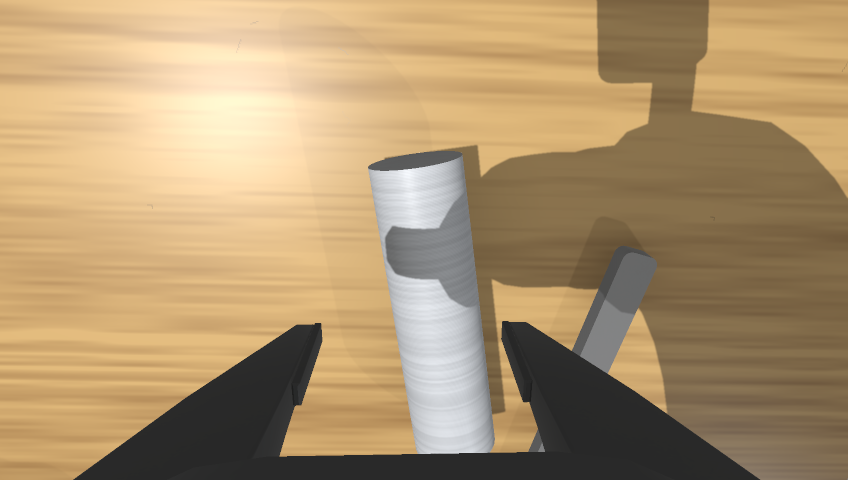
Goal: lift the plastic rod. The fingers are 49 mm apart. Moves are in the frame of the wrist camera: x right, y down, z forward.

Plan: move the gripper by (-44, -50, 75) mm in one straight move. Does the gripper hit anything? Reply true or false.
true

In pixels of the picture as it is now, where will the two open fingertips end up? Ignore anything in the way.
(251, 180) and (369, 179)

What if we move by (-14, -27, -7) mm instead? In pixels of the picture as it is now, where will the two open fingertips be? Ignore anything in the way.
(263, 232) and (451, 231)

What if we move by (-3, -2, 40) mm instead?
(336, 305) and (476, 303)

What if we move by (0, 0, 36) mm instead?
(343, 313) and (486, 311)

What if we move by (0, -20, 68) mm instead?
(355, 253) and (476, 252)

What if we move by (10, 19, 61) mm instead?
(379, 351) and (504, 350)

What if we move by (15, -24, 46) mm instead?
(389, 244) and (524, 243)

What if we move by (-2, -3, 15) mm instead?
(326, 314) and (488, 312)
